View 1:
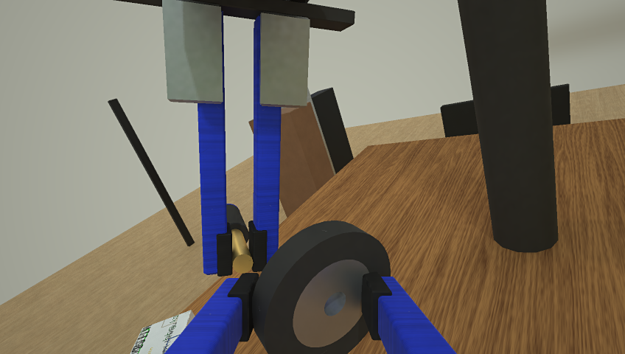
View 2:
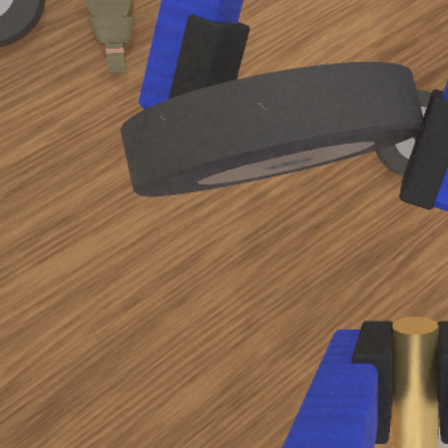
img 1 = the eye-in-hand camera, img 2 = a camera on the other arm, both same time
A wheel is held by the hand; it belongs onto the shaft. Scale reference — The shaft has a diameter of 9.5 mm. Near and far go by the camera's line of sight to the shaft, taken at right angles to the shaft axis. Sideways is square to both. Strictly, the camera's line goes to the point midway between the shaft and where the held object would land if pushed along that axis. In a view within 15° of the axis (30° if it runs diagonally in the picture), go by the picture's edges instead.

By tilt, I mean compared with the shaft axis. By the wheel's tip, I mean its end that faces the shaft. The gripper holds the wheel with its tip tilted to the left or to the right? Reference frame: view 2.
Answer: The tip is tilted to the right.
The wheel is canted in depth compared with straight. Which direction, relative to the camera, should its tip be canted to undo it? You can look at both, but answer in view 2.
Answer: Away from the camera
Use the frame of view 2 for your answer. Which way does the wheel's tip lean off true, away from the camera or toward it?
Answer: Toward
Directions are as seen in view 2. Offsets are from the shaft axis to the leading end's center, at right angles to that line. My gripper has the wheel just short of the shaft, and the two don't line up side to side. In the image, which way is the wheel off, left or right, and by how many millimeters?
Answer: Left, 25.4 mm
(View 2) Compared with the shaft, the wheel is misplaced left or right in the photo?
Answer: Left
